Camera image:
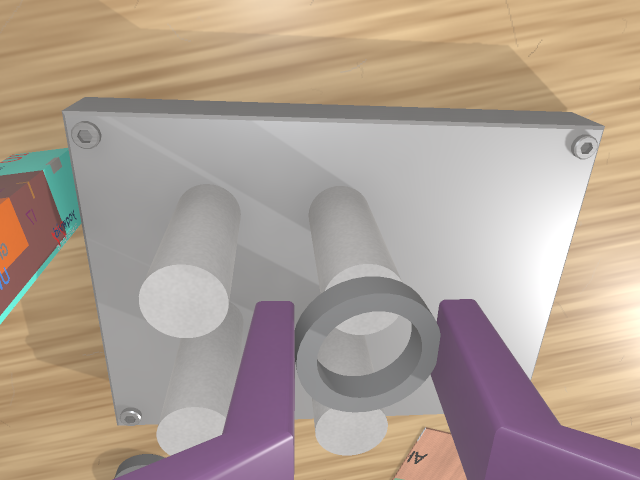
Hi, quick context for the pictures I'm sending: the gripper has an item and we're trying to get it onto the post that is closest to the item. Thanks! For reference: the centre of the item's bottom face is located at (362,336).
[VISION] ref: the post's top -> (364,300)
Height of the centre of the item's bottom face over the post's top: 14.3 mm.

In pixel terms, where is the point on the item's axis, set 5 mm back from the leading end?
(369,354)
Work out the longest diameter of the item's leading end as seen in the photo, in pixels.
140 px
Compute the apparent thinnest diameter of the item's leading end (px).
110 px
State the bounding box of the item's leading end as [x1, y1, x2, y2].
[292, 275, 429, 390]
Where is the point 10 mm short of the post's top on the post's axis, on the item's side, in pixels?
(372,330)
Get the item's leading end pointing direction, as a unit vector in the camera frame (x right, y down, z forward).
[-0.18, -0.44, 0.88]
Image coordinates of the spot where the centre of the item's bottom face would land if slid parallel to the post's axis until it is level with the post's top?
(351,292)
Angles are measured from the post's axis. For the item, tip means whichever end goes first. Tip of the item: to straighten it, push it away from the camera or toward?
Away
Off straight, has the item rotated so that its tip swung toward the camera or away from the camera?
Toward the camera
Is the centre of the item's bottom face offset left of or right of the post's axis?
Left
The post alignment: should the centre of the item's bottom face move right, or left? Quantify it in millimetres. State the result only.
Right, 2.1 mm
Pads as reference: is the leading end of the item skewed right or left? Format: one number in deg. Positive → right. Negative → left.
-7.3
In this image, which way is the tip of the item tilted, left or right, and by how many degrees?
Left, 4.5 degrees
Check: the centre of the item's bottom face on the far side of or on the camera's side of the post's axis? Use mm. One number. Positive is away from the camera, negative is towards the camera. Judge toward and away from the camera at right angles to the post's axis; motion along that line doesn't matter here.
-2.7
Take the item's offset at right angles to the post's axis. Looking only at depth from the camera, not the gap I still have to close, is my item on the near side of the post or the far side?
It's on the near side.
